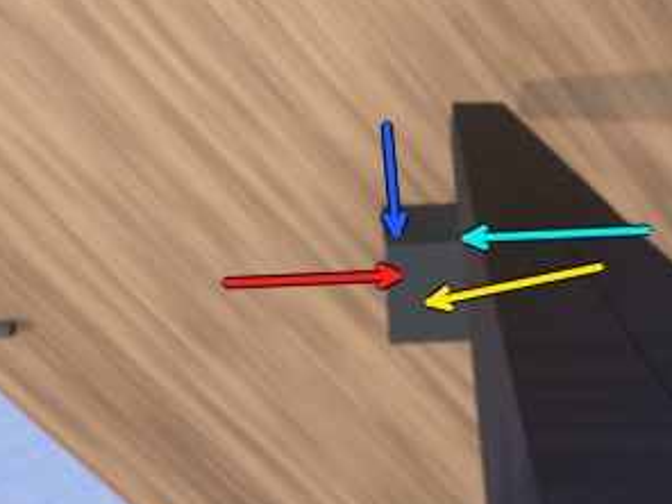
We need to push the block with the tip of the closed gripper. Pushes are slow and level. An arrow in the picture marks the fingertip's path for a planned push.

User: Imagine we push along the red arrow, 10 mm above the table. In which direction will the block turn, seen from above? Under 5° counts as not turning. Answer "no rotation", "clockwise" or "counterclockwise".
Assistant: no rotation
